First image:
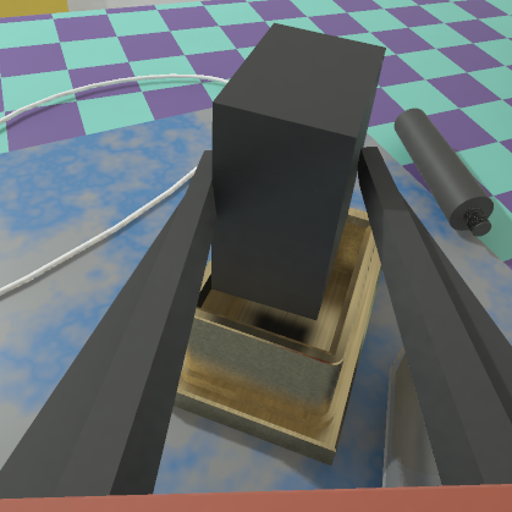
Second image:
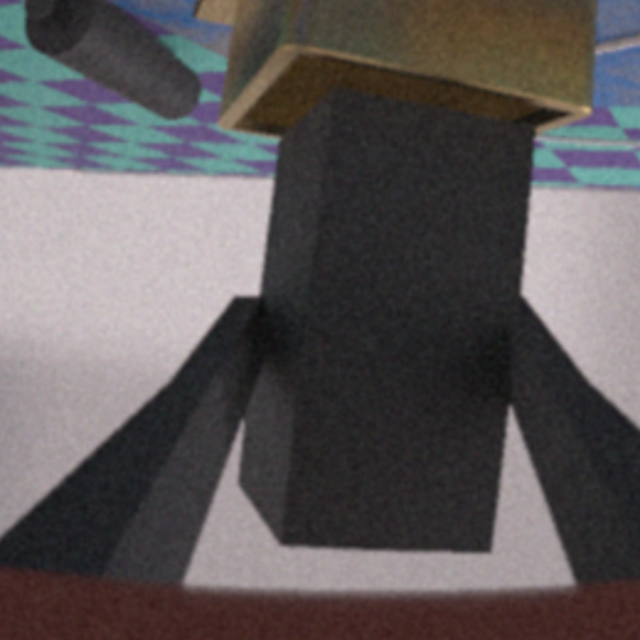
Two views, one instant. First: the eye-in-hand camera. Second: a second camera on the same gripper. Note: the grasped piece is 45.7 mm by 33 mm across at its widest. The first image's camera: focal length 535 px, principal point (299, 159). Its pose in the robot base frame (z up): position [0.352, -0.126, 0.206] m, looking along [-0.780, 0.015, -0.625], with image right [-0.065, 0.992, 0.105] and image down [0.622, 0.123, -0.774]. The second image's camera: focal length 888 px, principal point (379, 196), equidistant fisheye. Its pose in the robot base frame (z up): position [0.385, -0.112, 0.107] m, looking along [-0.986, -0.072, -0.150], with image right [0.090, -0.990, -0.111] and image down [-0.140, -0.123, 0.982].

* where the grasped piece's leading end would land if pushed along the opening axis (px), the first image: (284, 252)
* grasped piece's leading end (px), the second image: (394, 133)
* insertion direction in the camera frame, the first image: [-0.11, 0.77, 0.63]
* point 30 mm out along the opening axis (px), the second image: (361, 294)
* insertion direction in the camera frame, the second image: [0.11, -0.98, 0.15]
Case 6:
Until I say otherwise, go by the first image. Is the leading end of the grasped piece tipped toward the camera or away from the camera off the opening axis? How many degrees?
0 degrees
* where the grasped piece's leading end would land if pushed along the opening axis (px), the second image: (394, 126)
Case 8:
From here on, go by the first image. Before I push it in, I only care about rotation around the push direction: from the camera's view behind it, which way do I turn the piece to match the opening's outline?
Clockwise
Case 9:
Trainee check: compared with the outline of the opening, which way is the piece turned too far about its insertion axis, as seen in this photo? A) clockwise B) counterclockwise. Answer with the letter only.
B
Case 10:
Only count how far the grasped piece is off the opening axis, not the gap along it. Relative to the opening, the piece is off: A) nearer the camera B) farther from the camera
B
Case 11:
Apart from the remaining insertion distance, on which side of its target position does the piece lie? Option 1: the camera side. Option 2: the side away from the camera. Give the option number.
2
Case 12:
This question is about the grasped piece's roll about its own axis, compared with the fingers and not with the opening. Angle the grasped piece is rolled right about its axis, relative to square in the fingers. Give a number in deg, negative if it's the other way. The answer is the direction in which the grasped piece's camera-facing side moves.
-17
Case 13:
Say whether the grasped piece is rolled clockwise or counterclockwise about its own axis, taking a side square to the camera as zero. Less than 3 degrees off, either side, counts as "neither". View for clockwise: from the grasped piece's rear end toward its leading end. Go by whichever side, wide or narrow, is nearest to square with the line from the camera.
clockwise
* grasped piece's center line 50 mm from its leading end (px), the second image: (361, 420)
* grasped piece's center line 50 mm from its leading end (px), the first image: (301, 126)
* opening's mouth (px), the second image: (381, 121)
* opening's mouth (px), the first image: (291, 260)
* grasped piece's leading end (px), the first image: (285, 249)
